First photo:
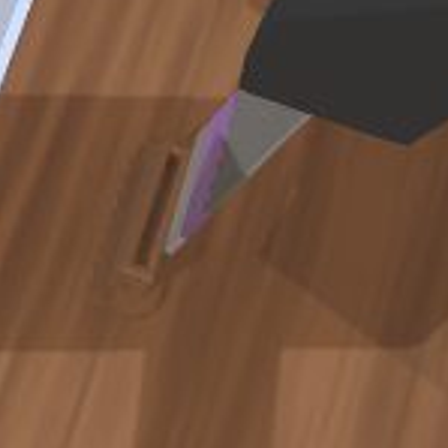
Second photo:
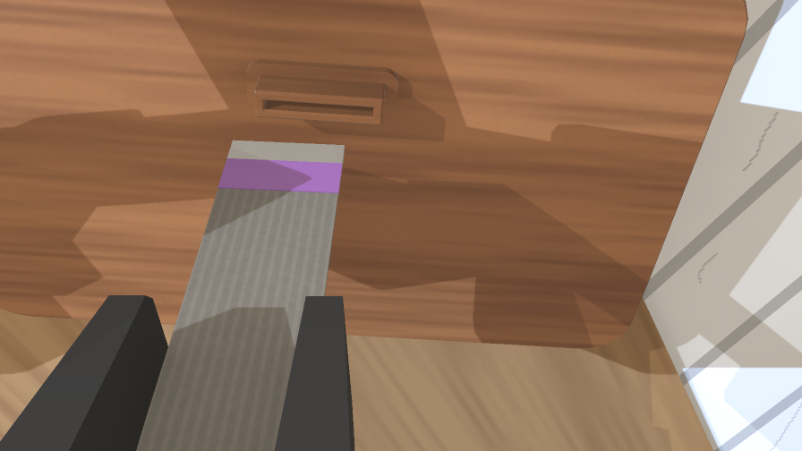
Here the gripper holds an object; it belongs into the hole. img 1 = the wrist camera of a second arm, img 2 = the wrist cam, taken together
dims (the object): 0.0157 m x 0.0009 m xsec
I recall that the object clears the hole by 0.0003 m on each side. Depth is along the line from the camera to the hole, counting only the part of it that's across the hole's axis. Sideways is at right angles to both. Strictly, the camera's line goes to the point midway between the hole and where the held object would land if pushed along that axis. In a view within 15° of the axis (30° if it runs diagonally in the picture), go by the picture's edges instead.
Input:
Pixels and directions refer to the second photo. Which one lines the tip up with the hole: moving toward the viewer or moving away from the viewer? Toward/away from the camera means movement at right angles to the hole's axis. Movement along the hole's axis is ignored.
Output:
Toward
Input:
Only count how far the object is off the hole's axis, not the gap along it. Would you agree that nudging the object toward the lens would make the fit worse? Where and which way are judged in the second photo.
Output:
No
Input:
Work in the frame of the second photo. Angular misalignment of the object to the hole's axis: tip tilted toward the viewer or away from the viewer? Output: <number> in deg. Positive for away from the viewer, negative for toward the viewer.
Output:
-4
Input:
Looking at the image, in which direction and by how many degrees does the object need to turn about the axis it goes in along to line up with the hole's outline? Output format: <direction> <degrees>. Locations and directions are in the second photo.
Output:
clockwise 2
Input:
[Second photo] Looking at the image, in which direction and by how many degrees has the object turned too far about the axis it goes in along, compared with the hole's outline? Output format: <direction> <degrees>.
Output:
counterclockwise 2
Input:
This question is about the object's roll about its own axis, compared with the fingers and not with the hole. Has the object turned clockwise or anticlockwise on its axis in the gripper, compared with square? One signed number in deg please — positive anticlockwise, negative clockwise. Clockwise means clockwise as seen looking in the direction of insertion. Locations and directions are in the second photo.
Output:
-3
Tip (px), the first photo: (184, 194)
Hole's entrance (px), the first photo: (159, 207)
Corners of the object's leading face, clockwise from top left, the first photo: (197, 135), (204, 138), (171, 254), (163, 251)
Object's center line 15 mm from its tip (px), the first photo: (246, 129)
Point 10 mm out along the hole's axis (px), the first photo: (190, 166)
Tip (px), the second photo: (288, 145)
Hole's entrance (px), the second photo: (318, 109)
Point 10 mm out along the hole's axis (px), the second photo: (311, 146)
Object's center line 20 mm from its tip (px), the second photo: (266, 247)
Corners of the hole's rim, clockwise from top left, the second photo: (264, 101), (373, 108), (373, 117), (264, 110)
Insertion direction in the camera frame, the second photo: [0.02, -0.64, 0.77]
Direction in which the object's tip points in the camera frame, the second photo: [0.03, -0.69, 0.72]
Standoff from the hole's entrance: 9.4 mm
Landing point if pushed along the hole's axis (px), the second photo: (297, 110)
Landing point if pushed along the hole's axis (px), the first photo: (155, 231)
